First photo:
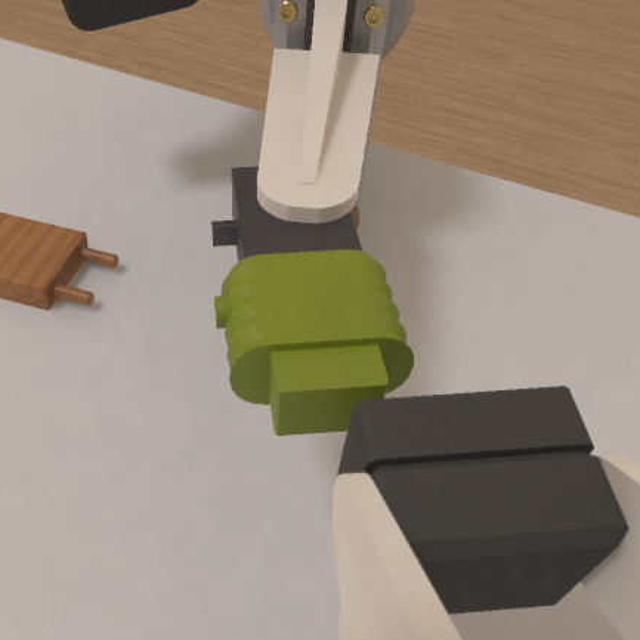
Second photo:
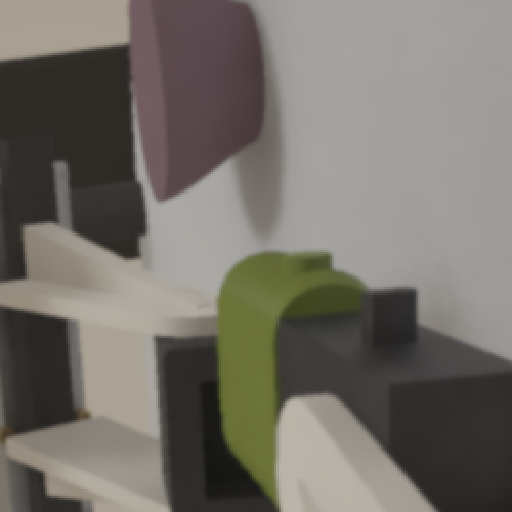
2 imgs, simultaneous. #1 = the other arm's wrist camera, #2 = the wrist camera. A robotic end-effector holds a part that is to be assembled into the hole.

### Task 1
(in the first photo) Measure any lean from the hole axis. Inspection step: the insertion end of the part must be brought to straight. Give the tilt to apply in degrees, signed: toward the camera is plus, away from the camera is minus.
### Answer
-6°
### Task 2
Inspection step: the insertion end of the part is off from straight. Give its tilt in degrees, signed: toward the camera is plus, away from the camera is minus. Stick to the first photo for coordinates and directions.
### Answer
6°
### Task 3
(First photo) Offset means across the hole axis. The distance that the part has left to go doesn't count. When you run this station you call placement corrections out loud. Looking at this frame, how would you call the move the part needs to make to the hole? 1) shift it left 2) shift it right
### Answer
2
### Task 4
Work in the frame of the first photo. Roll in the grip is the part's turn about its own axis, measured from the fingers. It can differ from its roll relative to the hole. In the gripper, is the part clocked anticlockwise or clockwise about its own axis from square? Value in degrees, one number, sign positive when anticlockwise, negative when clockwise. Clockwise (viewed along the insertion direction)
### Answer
-1
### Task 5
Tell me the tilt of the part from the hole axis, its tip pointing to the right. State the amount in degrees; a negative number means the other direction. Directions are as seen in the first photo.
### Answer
2
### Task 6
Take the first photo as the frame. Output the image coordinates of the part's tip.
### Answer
(330,411)
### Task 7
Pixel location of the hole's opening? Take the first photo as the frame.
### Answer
(443,441)
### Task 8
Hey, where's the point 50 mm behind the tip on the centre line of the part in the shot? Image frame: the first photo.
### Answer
(290,231)
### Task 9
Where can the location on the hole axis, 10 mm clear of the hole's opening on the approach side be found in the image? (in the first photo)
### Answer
(428,390)
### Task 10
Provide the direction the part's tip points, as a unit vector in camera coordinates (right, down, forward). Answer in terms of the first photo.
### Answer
[0.08, 0.78, -0.62]
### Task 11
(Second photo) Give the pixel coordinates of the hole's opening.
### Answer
(245,438)
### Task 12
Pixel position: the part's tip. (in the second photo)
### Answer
(254,349)
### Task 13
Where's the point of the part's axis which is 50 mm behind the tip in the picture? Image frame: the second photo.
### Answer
(387,449)
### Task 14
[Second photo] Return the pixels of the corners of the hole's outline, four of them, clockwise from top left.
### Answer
(199,381), (285,375), (289,494), (205,500)
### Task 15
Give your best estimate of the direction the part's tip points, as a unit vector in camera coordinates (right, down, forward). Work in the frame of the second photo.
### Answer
[-0.07, -0.23, 0.97]
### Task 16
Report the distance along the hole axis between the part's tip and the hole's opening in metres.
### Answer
0.008 m
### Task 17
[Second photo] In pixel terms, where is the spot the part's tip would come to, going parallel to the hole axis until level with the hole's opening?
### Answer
(245,339)
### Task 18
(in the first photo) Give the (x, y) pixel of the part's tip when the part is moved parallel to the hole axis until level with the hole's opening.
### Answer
(338,451)
